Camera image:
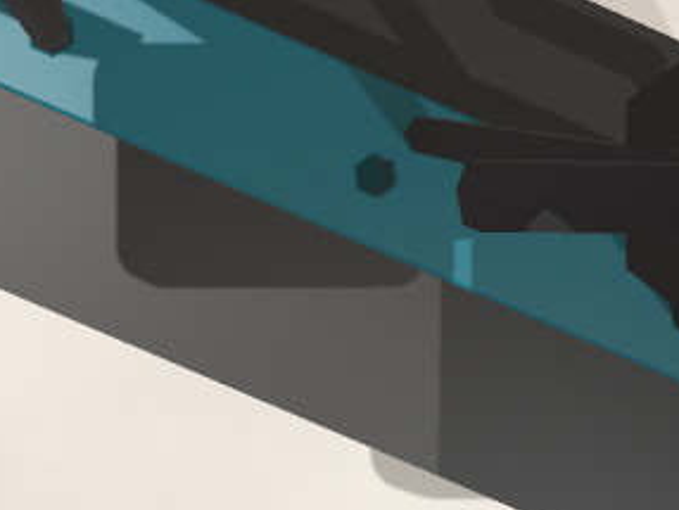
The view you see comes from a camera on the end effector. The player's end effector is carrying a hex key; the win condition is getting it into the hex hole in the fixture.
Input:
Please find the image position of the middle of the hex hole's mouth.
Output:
(375, 174)
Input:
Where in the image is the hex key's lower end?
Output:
(422, 134)
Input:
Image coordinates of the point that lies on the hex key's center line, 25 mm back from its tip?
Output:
(511, 150)
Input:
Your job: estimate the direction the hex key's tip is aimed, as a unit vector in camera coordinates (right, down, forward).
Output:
[-0.11, -0.07, 0.99]
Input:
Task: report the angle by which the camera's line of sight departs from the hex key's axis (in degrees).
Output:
23
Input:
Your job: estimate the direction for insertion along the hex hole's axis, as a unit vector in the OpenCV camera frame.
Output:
[-0.04, 0.00, 1.00]
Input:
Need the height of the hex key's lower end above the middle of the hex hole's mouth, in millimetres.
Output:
0
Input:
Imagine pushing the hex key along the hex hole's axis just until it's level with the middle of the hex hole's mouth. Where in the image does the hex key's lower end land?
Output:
(421, 134)
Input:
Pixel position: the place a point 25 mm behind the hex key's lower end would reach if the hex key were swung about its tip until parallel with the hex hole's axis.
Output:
(496, 134)
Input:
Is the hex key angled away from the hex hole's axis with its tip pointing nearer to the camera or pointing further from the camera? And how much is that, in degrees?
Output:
4° nearer
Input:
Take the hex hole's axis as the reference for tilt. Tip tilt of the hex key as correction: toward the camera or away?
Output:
As correction, the tip should be tilted 4° away from the camera.
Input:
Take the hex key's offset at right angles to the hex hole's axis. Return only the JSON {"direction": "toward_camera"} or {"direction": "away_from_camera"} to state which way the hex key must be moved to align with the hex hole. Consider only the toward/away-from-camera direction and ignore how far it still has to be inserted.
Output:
{"direction": "toward_camera"}
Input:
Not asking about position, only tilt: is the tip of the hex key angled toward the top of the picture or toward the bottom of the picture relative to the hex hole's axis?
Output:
up
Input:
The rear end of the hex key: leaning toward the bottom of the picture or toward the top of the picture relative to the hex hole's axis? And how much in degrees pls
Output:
4° down
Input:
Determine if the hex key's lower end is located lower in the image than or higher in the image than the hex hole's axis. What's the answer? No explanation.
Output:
higher
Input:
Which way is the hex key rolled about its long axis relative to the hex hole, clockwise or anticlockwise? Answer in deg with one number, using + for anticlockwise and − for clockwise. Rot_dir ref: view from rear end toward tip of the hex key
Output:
+22
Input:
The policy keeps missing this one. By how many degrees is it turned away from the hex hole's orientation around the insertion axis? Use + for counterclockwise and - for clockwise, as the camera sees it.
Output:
22°
